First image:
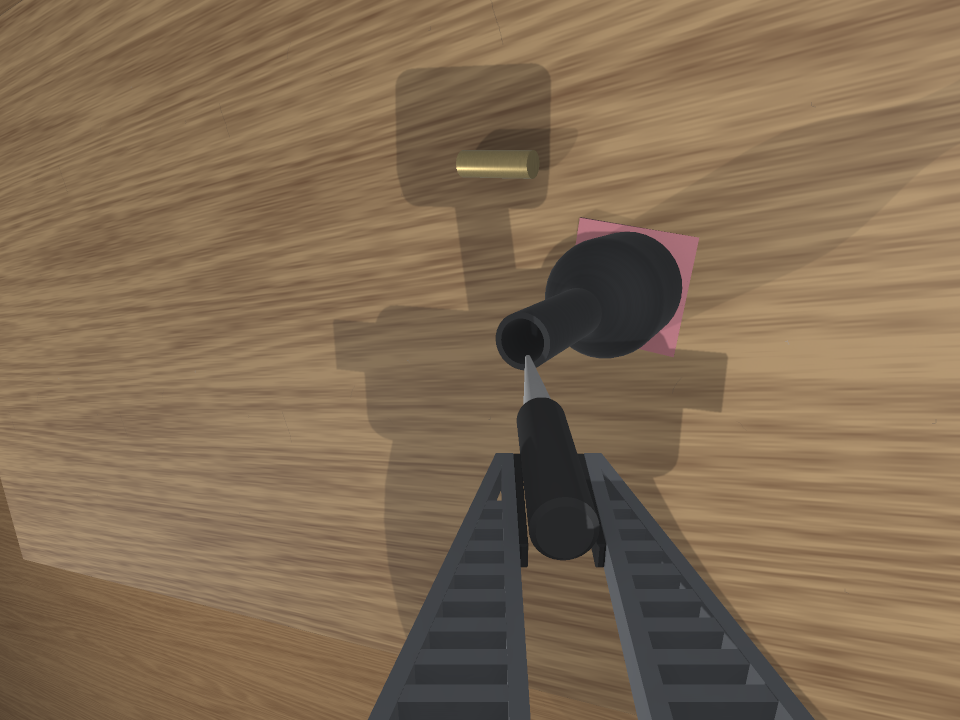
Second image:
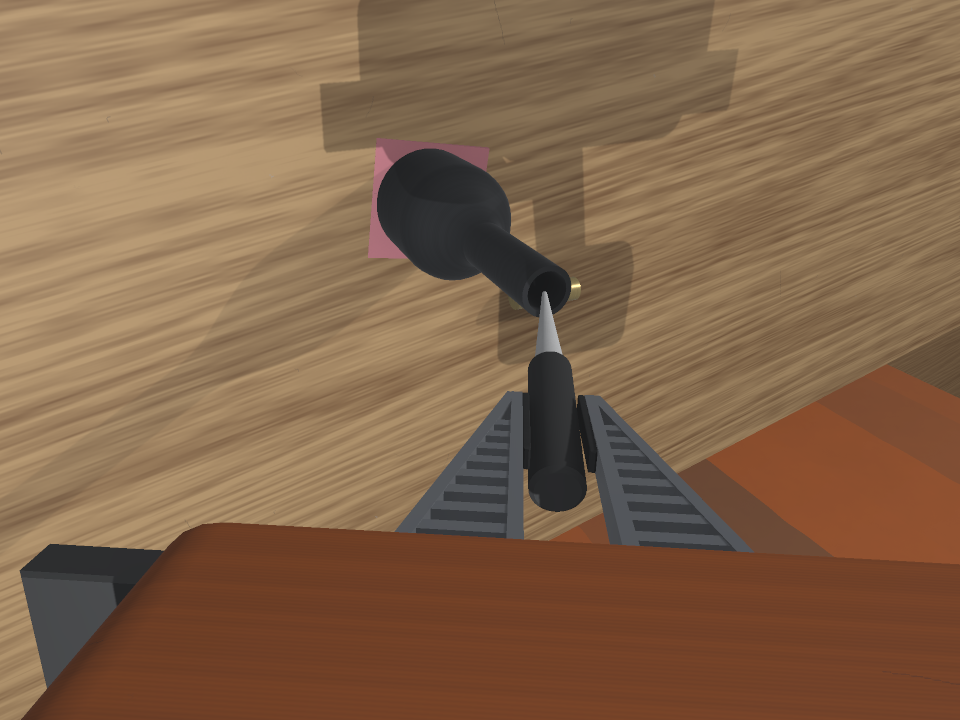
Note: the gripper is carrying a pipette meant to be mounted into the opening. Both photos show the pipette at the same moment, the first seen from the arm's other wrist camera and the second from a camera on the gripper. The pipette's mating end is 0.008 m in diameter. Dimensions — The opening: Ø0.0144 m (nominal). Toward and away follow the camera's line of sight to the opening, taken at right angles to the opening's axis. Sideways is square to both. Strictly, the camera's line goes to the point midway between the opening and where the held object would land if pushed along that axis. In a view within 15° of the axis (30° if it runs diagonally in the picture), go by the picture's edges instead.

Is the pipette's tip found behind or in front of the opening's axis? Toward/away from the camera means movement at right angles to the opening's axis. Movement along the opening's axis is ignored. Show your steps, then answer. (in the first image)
The first image: tip at (527, 357), opening at (522, 341)
The second image: tip at (544, 293), opening at (547, 291)
Let g be the gap along the axis, d the offset away from the first image's camera, and s the offset downward in the first image
s ≈ 5.0 mm
In the first image it looks 0.8 mm out along the axis: 0.46 g + 0.89 d - 0.02 s = 0.8
In the second image it looks 0.9 mm across the axis (down is positive): -0.95 d - 0.32 s = 0.9
Solving: g = 7.0 mm, d = -2.6 mm
Answer: In front

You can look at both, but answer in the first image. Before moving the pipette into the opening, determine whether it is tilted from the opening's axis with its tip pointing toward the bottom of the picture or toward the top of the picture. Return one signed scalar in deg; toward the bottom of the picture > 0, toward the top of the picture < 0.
-14

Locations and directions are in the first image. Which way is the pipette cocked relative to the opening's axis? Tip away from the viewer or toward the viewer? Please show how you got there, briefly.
Tip at (527, 357)
50 mm back along its center line: (540, 417)
If it were straight, that would be at (442, 407)
The difference has a component of 69.0 px toward the viewer
At about 3.71 px/mm, that's 69.0 / 3.71 = 18.6 mm
Its tail end leans asin(18.6 / 50) = 22° that way, so its tip points away from the viewer
Answer: Away

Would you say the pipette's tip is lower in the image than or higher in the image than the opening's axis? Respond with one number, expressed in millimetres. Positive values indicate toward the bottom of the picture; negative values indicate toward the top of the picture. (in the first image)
5.0
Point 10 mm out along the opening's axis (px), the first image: (508, 348)
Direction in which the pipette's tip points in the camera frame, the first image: [0.00, -0.27, 0.96]
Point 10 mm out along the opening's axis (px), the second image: (561, 303)
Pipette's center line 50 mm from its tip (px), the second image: (549, 367)
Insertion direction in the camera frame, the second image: [-0.40, -0.43, 0.81]
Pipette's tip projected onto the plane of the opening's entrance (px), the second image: (534, 285)
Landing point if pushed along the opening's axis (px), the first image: (537, 352)
